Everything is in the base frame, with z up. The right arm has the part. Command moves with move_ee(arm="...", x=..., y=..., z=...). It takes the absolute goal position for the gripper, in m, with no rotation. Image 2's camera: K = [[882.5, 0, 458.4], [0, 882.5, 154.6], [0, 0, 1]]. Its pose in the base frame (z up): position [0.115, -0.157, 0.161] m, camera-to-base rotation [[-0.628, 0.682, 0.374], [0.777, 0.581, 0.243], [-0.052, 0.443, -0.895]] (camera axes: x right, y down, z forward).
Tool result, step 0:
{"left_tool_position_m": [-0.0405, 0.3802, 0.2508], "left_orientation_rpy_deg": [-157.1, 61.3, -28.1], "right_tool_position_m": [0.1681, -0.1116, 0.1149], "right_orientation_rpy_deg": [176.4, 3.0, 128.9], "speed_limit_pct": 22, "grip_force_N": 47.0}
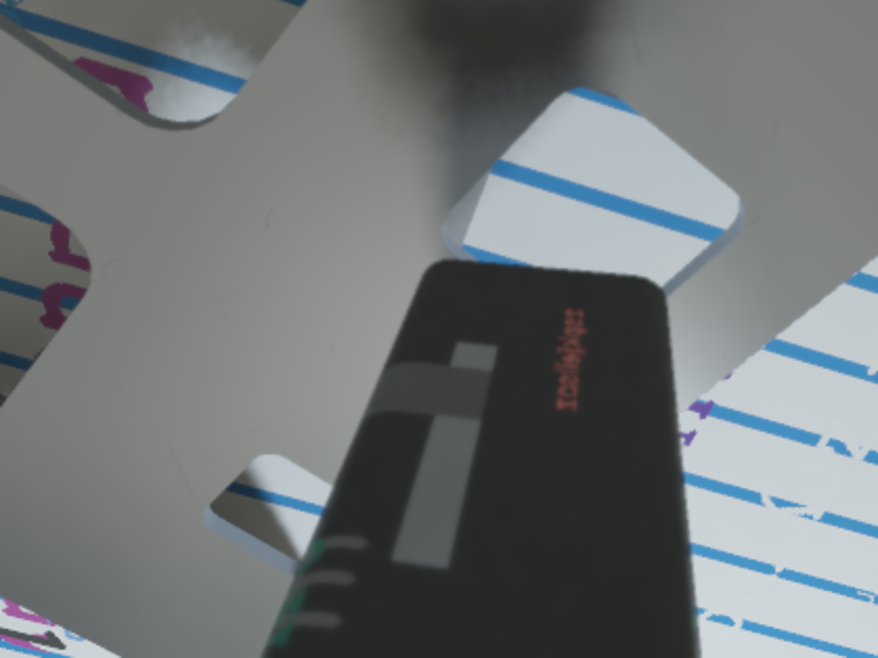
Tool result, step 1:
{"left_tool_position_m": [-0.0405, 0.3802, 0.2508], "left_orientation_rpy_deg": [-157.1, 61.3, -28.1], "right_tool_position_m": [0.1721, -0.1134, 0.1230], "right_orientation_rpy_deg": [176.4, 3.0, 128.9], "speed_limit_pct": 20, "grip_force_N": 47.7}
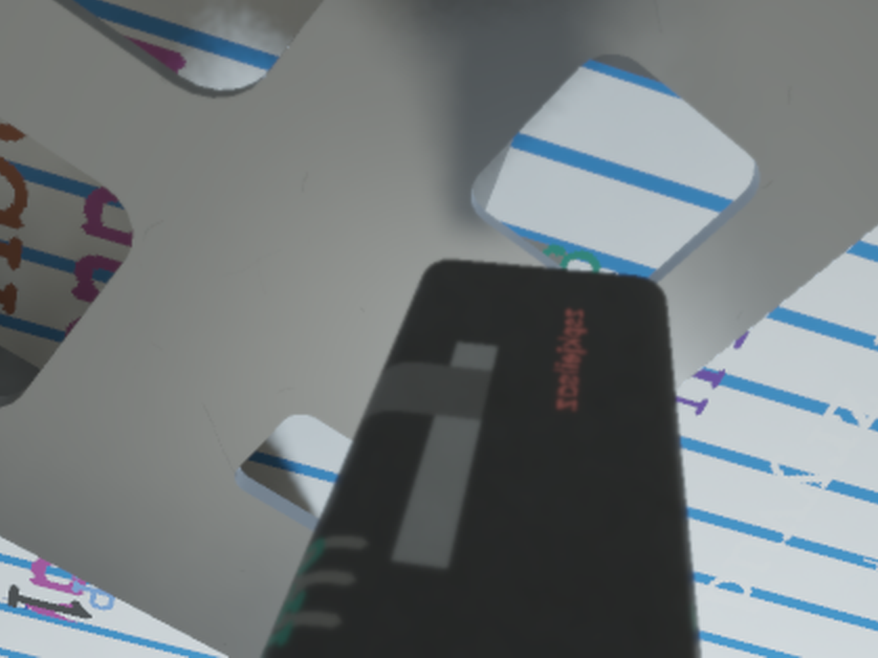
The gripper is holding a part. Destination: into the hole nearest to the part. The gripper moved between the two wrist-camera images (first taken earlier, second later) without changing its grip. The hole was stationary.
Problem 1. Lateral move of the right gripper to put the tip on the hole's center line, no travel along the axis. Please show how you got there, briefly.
Now at [0.1721, -0.1134, 0.1230]
Move by [-0.0168, 0.0020, 0.0000]
x: 0.1721 - 0.0168 = 0.1553
y: -0.1134 + 0.0020 = -0.1114
z: 0.1230 + 0.0000 = 0.1230
Answer: move_ee(arm="right", x=0.1553, y=-0.1114, z=0.1230)

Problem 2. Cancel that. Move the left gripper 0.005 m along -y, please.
move_ee(arm="left", x=-0.0405, y=0.3752, z=0.2508)

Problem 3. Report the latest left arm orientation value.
[-157.1, 61.3, -28.1]

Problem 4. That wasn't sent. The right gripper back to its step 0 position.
move_ee(arm="right", x=0.1681, y=-0.1116, z=0.1149)
